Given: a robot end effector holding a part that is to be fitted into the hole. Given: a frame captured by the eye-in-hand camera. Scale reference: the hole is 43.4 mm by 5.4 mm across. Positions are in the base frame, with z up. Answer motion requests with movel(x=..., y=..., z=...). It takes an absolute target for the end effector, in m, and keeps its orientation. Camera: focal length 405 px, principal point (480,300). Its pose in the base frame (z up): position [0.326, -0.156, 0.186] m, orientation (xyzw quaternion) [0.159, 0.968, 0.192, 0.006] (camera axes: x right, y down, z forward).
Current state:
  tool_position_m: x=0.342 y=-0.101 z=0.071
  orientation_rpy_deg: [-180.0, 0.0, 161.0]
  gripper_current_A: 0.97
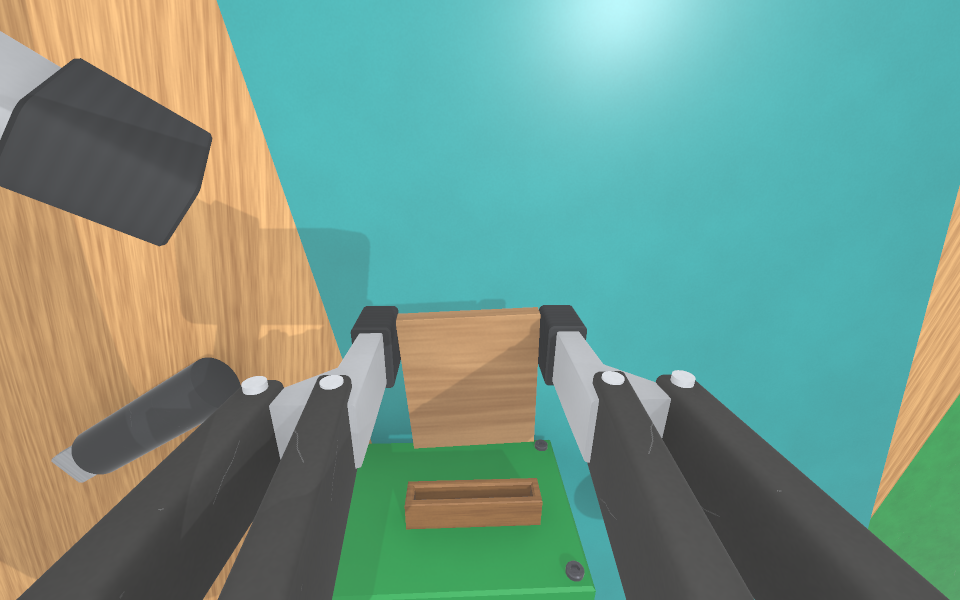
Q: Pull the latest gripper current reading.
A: 0.97 A

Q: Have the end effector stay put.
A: movel(x=0.342, y=-0.101, z=0.071)

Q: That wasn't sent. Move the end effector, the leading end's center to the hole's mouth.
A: movel(x=0.349, y=-0.082, z=0.075)
